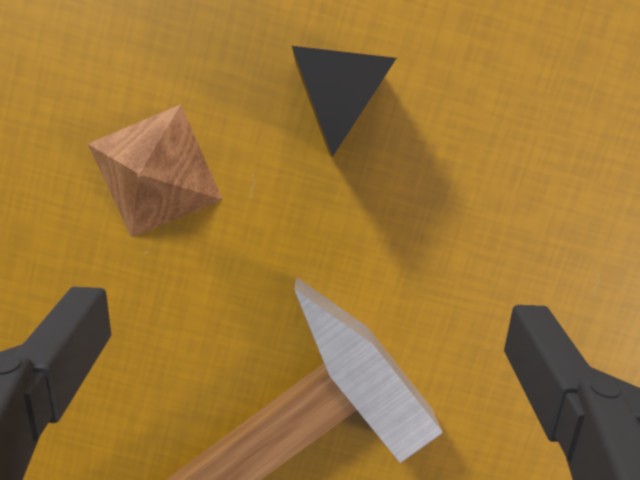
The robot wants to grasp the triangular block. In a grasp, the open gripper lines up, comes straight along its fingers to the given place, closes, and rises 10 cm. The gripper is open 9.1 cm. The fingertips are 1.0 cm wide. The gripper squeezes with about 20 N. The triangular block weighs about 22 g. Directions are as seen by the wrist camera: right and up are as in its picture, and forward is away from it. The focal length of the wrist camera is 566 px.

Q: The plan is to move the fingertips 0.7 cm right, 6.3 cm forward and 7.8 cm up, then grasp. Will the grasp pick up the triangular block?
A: Yes

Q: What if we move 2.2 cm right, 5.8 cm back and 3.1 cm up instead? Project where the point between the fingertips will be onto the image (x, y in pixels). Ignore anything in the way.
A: (472, 140)
